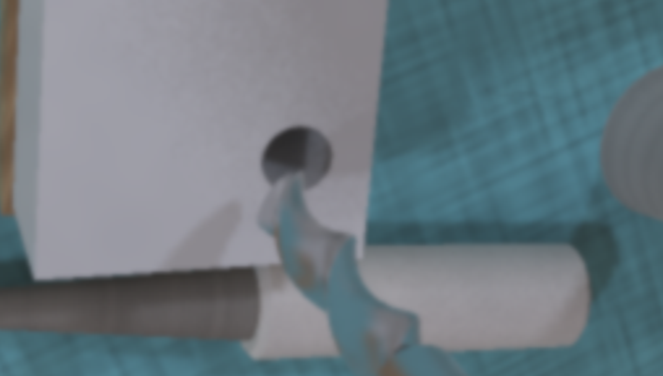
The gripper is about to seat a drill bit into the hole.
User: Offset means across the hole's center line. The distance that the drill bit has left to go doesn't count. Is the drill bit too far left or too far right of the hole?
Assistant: left

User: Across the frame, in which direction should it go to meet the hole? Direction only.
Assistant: right

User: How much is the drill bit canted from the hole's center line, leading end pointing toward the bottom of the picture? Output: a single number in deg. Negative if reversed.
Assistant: 2.0

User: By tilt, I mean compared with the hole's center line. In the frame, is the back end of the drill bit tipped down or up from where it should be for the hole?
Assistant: up

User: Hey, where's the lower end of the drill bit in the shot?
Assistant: (281, 199)

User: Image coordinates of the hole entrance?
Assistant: (297, 159)

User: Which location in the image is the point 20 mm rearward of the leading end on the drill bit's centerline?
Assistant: (329, 266)

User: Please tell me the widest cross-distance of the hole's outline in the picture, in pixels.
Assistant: 73

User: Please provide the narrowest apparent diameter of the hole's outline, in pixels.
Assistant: 64

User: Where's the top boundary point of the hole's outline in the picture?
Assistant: (294, 126)

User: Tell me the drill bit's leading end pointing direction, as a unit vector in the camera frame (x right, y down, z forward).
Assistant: [-0.45, -0.28, 0.85]

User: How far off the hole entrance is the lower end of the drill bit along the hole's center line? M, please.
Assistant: 0.012 m

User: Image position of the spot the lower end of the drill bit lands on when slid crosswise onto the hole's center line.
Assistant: (324, 196)

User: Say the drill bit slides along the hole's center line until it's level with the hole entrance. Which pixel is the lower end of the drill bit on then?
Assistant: (255, 162)
